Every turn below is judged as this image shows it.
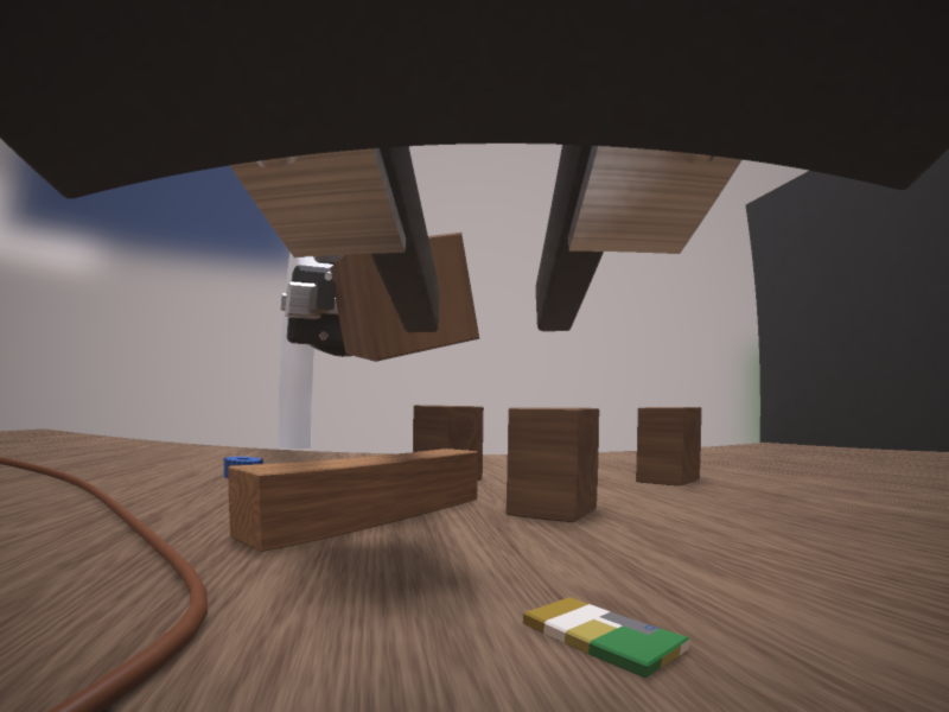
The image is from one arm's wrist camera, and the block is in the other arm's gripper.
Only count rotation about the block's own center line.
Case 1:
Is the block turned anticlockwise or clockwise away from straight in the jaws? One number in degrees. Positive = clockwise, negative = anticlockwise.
-15.3

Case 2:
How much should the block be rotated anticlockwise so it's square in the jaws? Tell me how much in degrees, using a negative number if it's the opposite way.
-15.3
